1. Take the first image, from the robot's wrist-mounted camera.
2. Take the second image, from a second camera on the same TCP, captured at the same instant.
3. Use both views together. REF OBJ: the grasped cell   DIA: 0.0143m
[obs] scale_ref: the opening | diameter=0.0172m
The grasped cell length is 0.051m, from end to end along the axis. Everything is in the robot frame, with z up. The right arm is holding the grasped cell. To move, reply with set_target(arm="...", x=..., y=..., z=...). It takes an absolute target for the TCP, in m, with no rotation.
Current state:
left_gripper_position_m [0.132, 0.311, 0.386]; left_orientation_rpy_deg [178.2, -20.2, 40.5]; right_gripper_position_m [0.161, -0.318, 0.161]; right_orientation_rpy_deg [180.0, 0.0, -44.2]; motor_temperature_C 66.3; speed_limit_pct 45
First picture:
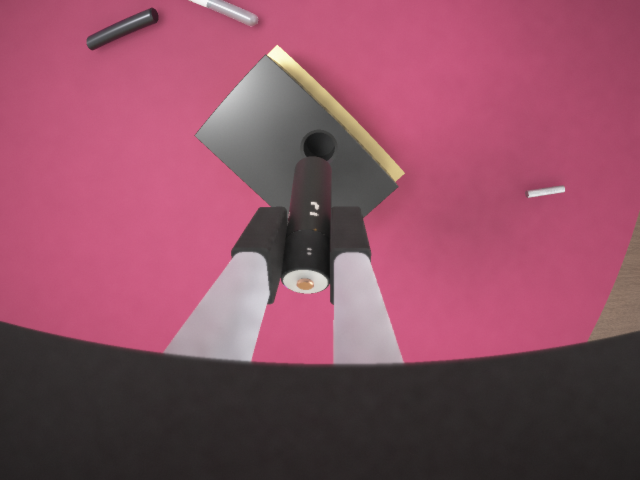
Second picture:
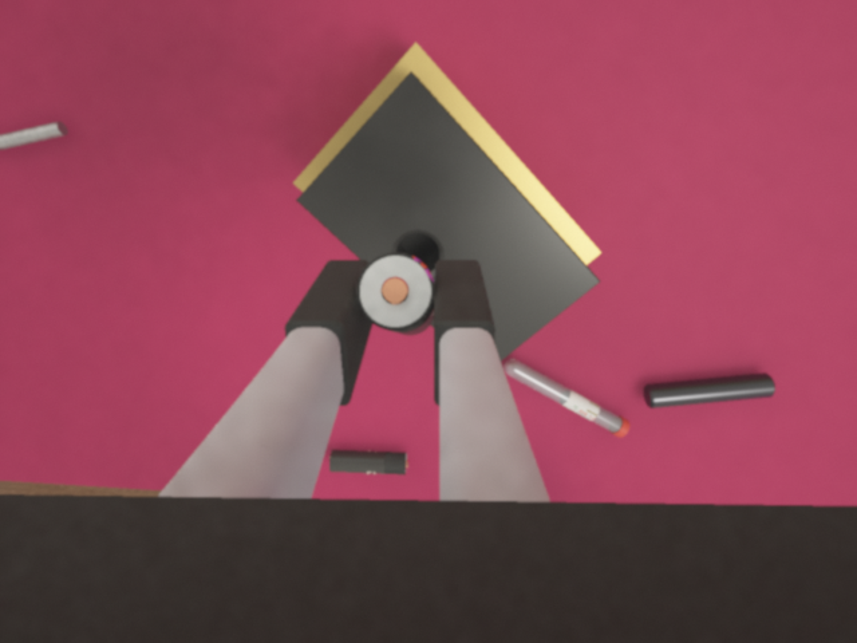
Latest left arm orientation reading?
[178.2, -20.2, 40.5]
